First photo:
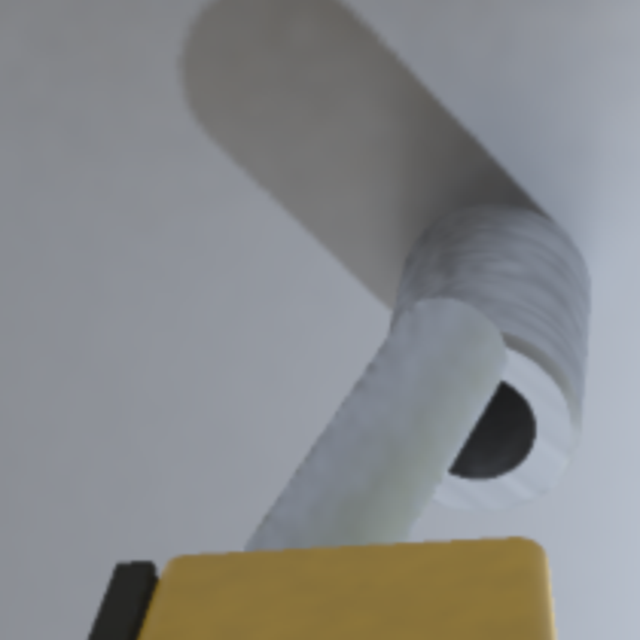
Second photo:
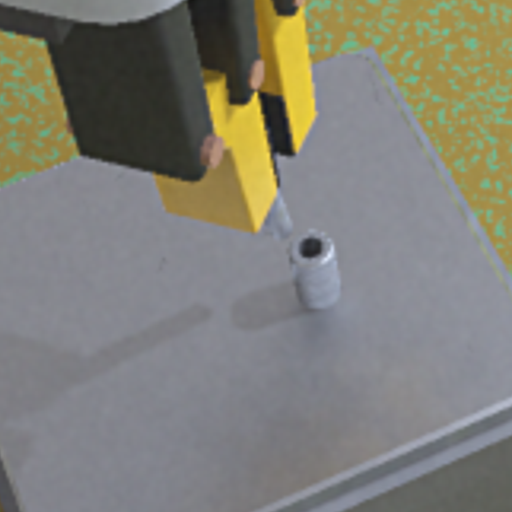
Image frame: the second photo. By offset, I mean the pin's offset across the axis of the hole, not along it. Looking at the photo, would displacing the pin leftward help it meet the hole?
No
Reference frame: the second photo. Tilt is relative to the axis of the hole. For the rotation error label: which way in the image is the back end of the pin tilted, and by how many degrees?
Left, 4°
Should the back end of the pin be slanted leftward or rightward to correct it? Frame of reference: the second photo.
It should be slanted rightward.
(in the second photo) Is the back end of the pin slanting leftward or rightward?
It slants leftward.
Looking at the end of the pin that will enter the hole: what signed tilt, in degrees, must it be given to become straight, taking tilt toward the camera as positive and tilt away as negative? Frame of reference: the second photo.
13°
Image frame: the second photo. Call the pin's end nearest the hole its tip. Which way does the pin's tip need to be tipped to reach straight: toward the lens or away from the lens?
Toward the lens, by 13°.
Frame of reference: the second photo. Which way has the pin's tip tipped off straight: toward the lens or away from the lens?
Away from the lens, by 13°.
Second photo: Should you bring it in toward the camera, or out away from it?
In toward the camera
